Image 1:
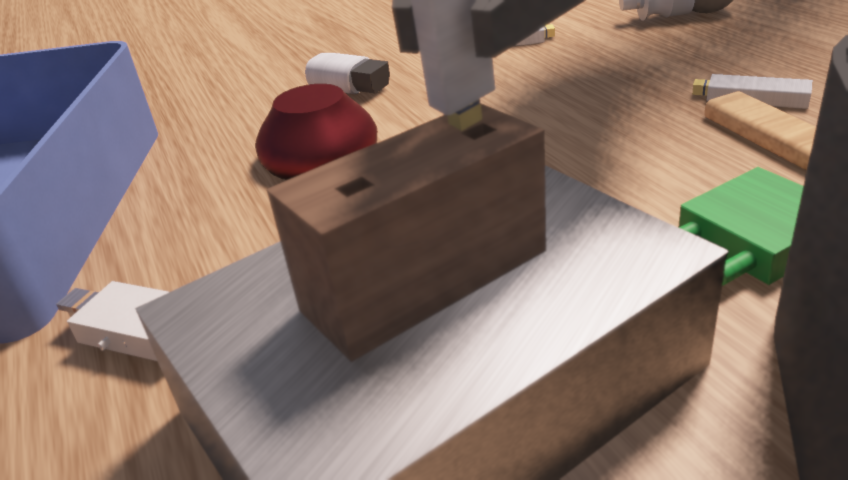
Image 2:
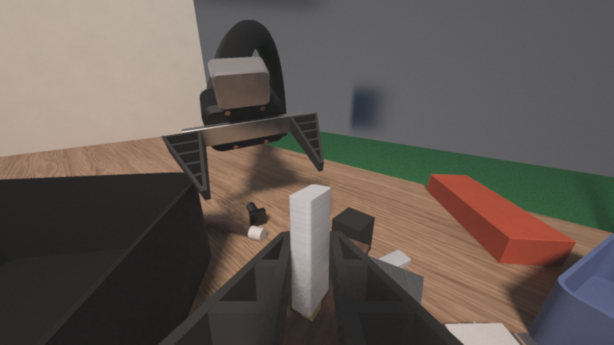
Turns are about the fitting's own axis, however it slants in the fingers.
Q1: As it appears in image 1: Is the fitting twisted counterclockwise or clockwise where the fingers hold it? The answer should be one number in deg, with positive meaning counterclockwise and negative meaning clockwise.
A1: -30.3
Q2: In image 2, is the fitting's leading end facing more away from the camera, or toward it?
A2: away
